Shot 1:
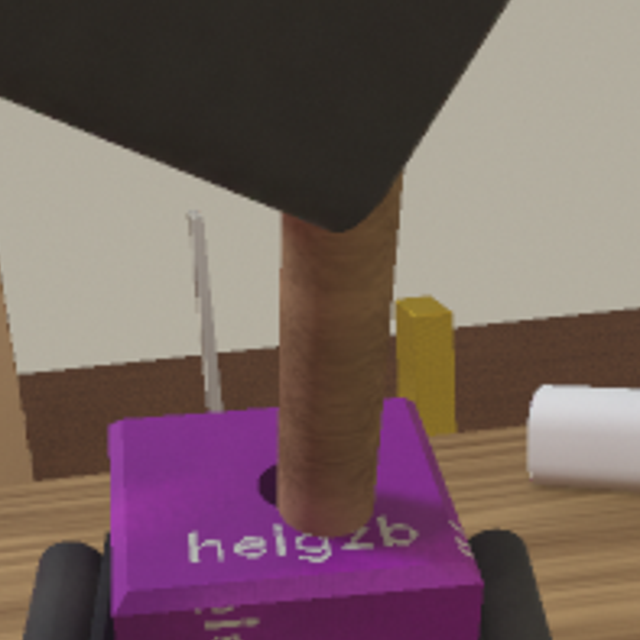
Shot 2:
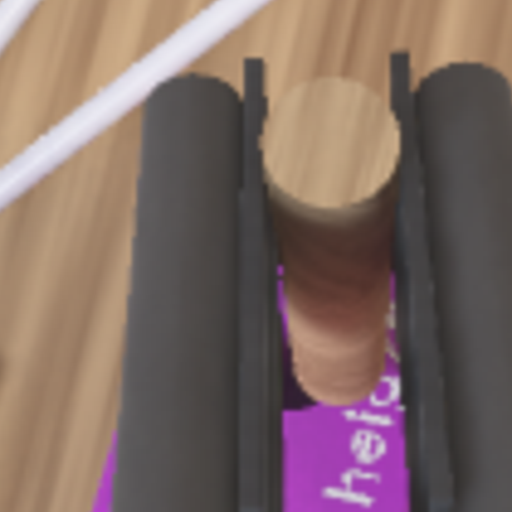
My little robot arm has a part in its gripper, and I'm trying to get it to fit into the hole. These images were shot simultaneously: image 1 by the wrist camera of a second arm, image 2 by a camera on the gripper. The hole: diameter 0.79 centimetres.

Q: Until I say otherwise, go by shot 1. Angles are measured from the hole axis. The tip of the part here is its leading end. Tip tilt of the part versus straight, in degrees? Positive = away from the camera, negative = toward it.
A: +9°
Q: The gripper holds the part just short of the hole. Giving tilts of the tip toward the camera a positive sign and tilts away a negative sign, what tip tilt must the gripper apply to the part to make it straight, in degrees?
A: +9°
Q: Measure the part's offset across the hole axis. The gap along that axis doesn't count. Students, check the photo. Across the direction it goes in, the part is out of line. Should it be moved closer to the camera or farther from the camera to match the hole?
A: Farther
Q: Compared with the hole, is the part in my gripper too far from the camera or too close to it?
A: It's too close to the camera.
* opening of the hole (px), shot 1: (305, 484)
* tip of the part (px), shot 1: (325, 503)
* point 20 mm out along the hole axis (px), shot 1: (302, 253)
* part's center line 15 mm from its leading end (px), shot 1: (333, 349)
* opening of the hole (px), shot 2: (292, 365)
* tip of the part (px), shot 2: (339, 360)
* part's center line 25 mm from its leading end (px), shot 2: (336, 287)
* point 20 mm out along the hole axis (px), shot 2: (241, 304)
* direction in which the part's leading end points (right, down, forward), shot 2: [0.00, 0.33, 0.94]
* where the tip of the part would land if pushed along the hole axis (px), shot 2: (341, 362)
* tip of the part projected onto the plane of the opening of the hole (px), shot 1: (325, 510)
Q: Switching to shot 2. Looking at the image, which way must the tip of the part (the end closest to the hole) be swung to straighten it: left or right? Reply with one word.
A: right
